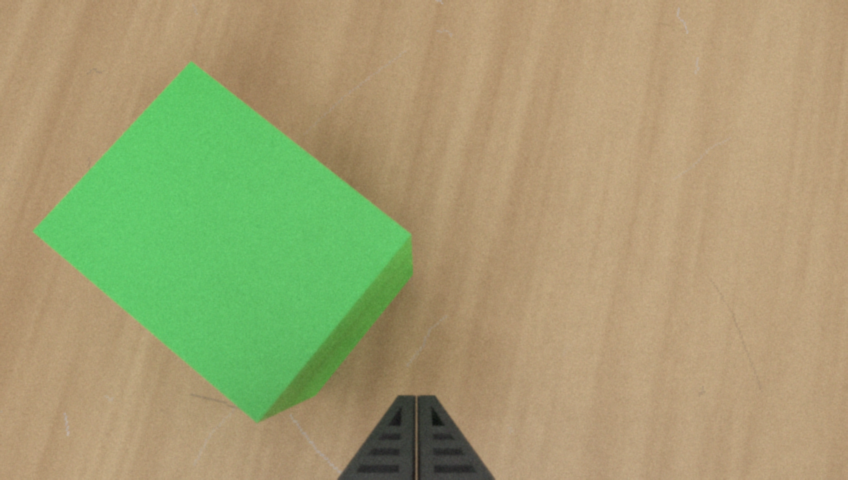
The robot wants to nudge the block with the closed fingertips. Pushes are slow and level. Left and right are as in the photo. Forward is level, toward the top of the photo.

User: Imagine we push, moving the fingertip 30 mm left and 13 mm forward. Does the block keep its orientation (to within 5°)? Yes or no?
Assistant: No

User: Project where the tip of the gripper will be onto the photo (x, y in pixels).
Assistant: (292, 356)

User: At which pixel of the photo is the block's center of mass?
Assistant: (264, 257)
